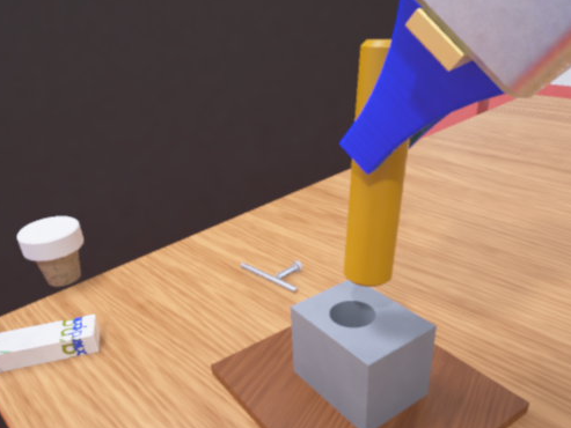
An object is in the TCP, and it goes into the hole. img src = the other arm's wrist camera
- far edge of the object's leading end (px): x=366, y=269
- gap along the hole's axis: 25.1 mm
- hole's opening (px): x=352, y=313

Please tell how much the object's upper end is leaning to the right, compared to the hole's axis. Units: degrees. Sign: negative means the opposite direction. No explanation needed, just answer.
3.3

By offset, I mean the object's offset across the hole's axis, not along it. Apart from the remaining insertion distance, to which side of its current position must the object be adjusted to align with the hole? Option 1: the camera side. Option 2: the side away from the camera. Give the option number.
2
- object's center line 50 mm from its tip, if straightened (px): x=370, y=180
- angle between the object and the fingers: 39.7 degrees
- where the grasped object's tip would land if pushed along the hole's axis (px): x=365, y=319
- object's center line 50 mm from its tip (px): x=377, y=176

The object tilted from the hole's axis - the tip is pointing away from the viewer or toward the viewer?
toward

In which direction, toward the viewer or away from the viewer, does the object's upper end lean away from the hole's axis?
away
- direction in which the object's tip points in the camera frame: [0.00, 0.89, 0.45]
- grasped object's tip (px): x=367, y=277
